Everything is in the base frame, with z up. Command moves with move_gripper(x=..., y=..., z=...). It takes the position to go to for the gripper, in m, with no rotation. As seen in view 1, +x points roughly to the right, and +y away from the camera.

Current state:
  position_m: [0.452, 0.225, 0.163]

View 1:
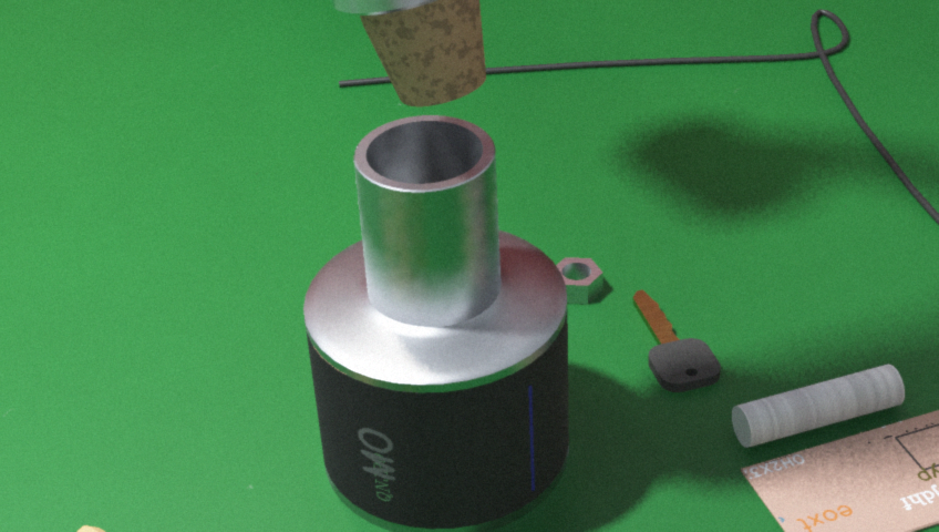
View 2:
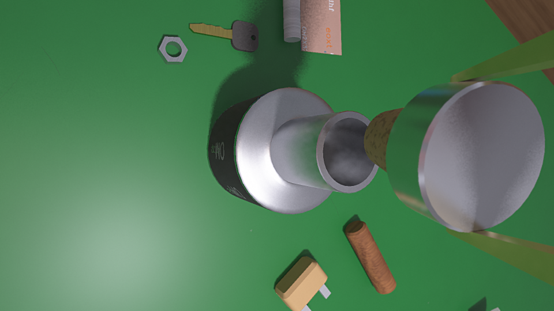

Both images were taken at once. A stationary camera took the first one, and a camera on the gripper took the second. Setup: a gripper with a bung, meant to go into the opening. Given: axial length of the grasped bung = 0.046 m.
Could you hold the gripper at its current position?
move_gripper(x=0.452, y=0.225, z=0.163)
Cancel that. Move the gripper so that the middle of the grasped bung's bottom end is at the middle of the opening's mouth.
move_gripper(x=0.446, y=0.225, z=0.142)
